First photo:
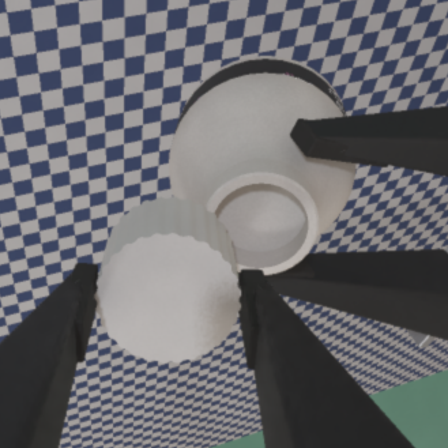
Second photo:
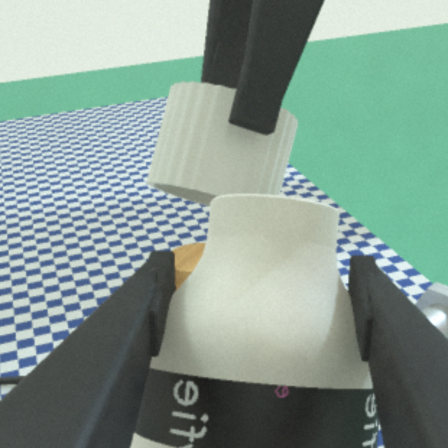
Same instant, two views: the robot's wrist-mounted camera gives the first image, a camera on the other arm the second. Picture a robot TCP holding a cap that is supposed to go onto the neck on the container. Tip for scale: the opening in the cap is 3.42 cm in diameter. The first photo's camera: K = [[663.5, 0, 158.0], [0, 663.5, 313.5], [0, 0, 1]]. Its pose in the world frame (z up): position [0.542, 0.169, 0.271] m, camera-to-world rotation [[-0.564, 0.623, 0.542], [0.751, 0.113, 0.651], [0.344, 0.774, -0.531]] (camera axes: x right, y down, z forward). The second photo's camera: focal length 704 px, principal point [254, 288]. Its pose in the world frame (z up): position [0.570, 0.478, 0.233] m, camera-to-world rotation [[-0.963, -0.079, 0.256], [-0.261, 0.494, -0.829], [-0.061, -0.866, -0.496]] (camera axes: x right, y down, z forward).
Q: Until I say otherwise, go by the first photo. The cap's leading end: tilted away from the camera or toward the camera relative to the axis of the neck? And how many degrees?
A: away, 8 deg

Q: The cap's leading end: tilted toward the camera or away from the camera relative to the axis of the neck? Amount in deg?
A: away, 8 deg
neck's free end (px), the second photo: [275, 206]

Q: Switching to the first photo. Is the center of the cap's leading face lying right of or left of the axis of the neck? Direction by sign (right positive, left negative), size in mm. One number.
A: -25.2

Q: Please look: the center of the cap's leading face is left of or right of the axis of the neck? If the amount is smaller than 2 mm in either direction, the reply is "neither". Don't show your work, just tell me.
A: left
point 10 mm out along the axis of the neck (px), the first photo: [259, 244]
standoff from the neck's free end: 3.3 mm
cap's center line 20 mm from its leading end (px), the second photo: [227, 134]

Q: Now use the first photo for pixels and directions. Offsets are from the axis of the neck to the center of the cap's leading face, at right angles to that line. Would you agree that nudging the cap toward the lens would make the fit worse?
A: No

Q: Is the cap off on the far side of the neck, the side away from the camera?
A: Yes
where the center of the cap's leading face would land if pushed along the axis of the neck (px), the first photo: [170, 252]
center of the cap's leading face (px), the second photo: [210, 200]
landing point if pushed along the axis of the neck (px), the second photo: [209, 211]
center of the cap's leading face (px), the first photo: [169, 258]
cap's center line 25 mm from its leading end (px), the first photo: [168, 296]
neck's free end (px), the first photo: [259, 227]
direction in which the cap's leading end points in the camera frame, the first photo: [0.03, -0.48, 0.88]
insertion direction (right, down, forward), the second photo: [-0.09, 0.99, -0.05]

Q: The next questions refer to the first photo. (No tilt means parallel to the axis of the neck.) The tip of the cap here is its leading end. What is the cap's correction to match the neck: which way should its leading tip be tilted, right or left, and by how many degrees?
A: Right, 5 degrees

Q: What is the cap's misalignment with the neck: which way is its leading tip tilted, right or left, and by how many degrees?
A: Left, 5 degrees

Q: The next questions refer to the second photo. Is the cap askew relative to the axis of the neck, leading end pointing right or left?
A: left
